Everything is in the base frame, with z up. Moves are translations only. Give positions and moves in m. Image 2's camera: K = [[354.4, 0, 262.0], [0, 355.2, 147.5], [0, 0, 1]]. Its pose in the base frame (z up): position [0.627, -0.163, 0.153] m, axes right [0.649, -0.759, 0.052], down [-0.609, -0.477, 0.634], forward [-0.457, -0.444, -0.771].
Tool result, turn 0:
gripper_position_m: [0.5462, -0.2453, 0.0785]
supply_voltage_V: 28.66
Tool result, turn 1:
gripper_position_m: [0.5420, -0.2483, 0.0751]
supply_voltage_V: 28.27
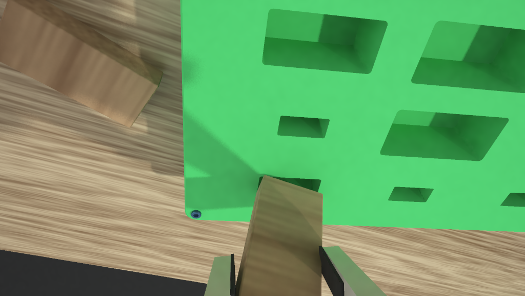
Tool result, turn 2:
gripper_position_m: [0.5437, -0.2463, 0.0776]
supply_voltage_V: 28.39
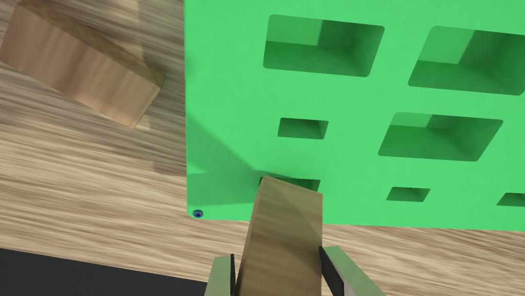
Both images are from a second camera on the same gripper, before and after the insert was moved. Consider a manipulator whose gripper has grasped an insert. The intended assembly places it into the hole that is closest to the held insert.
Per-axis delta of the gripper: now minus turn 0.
[-0.0025, -0.0010, -0.0009]
